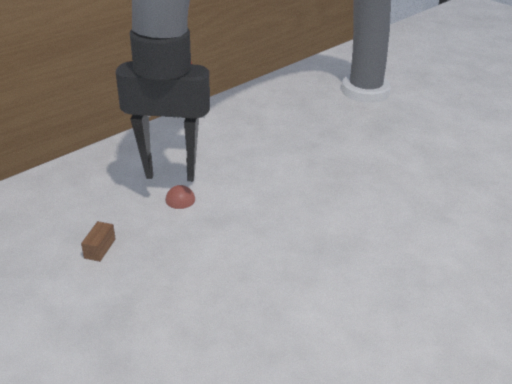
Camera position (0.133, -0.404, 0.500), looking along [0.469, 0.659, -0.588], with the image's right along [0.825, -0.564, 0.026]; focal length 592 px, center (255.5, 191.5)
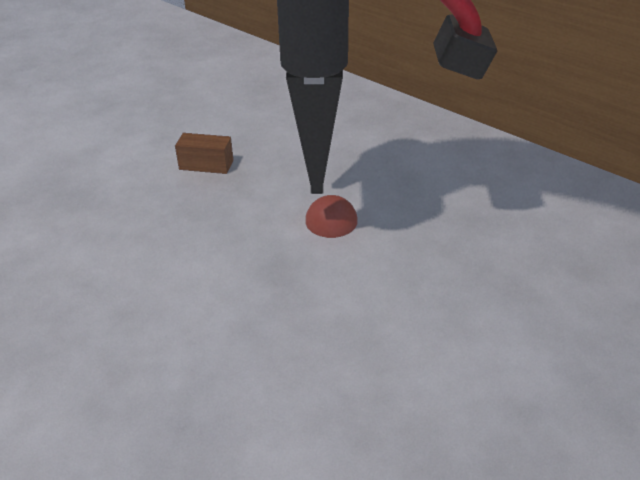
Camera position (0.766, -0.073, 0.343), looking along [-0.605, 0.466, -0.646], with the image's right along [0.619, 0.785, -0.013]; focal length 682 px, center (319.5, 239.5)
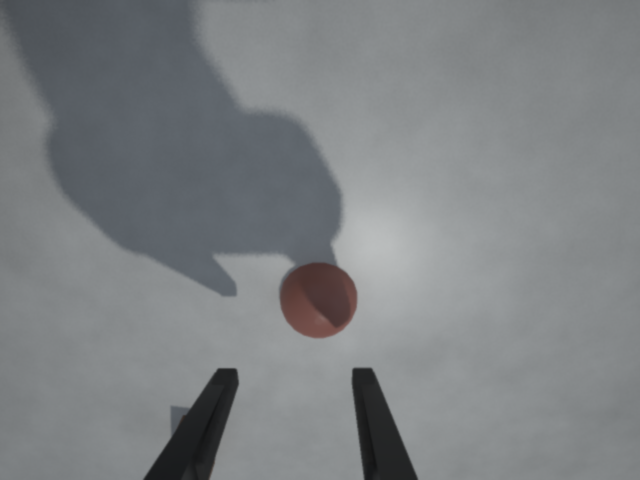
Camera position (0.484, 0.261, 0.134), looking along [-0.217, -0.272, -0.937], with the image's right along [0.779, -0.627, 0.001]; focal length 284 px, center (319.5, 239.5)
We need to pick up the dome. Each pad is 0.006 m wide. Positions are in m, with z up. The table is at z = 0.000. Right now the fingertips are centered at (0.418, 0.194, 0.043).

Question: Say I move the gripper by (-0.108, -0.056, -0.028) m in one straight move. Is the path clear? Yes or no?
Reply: No
